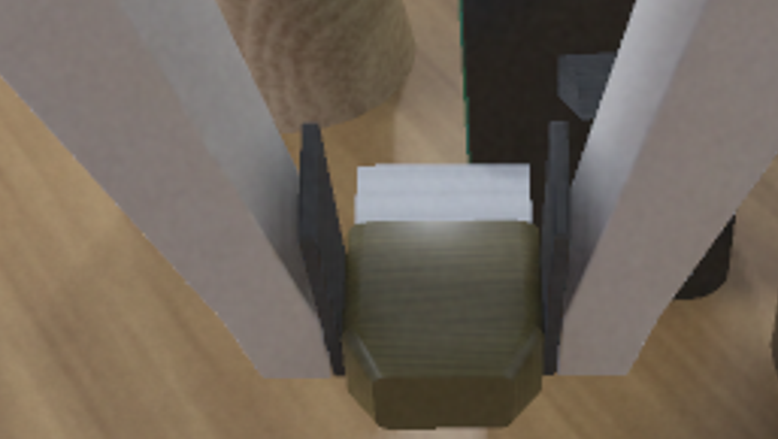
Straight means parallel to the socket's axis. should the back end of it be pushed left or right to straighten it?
right
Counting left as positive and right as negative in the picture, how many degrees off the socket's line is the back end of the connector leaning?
2°
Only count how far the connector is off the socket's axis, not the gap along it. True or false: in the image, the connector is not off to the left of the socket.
False
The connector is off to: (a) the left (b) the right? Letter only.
a
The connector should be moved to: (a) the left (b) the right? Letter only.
b
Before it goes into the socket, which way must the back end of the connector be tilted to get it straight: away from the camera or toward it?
The back end must be tilted 3° toward the camera.
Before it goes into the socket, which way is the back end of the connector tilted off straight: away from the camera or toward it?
The back end is tilted 3° away from the camera.
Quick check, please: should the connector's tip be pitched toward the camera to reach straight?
No
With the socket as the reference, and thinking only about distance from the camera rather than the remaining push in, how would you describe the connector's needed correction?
Further from the camera
